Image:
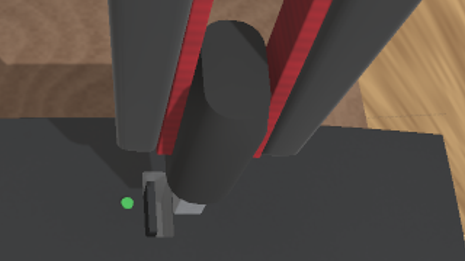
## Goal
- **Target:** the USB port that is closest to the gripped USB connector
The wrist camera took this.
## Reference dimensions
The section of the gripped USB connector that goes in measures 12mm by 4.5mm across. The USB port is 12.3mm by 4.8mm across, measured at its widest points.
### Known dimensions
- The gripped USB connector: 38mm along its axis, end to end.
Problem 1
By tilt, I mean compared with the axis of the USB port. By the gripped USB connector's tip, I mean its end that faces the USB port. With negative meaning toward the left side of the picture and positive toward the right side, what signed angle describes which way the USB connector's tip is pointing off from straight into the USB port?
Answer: -2.2°

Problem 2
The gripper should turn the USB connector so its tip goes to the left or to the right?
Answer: So the tip goes to the right.

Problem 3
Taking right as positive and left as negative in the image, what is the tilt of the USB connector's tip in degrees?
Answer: -2.2°

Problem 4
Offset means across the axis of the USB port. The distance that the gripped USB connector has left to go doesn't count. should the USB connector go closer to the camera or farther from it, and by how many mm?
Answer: closer to the camera, 1 mm

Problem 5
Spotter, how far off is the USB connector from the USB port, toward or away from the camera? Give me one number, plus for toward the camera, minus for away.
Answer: -1 mm

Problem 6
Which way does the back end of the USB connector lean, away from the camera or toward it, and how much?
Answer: Toward the camera, 7.6 degrees.

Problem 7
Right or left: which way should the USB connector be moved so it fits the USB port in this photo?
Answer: left

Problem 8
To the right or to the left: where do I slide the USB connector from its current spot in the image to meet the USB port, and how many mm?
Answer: To the left, 3 mm
